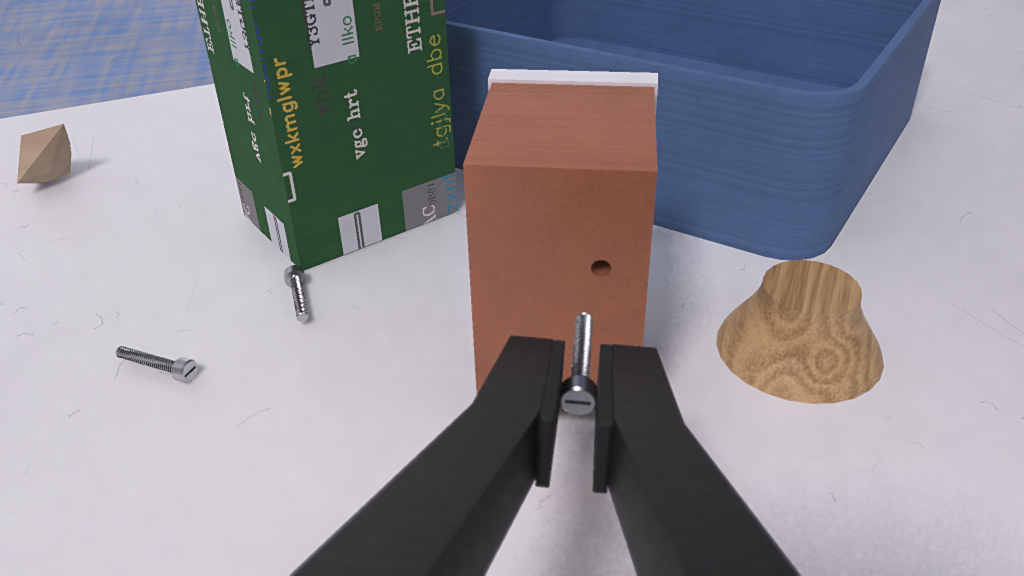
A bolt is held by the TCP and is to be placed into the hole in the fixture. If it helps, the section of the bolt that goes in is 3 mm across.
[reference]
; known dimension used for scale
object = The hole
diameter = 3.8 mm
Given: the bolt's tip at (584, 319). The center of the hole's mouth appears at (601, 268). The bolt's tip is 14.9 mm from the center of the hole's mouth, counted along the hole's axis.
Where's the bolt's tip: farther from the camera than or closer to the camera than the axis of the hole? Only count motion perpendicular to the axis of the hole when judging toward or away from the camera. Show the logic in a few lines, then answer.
Tip at (584, 319), hole at (601, 268)
Gap along the axis ≈ 14.9 mm
Pushed straight in, it lands at (588, 270)
Its miss has a component of 2.8 px farther from the camera
Scale that way ≈ 4.49 px/mm
Offset = 2.8 / 4.49 = 0.6 mm
=> farther
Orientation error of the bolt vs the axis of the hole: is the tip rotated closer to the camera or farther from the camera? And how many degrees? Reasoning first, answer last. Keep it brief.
Tip at (584, 319)
20 mm back along its center line: (578, 398)
If it were straight, that would be at (578, 398)
The difference has a component of 0.0 px farther from the camera
At about 4.87 px/mm, that's 0.0 / 4.87 = 0.0 mm
Its tail end leans asin(0.0 / 20) = 0° that way
=> 0°
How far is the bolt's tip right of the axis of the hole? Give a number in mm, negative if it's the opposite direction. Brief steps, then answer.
Tip at (584, 319), hole at (601, 268)
Gap along the axis ≈ 14.9 mm
Pushed straight in, it lands at (588, 270)
Its miss has a component of 12.2 px left
Scale that way ≈ 5.44 px/mm
Offset = 12.2 / 5.44 = 2.2 mm
=> -2.2
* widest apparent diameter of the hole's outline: 20 px
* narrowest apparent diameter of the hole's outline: 17 px
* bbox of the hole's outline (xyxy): [590, 259, 611, 276]
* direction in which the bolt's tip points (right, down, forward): [0.12, -0.58, 0.81]
